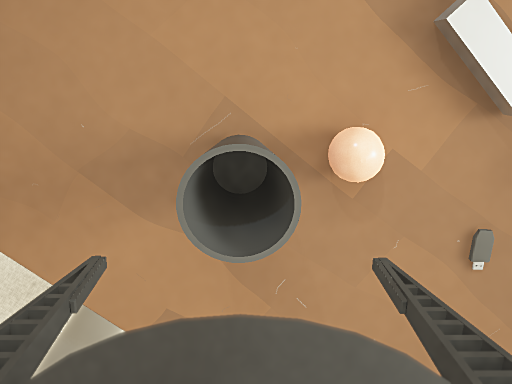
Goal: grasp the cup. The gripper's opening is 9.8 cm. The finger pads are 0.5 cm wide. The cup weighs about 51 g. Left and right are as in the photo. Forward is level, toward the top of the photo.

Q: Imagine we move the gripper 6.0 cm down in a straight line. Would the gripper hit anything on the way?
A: No
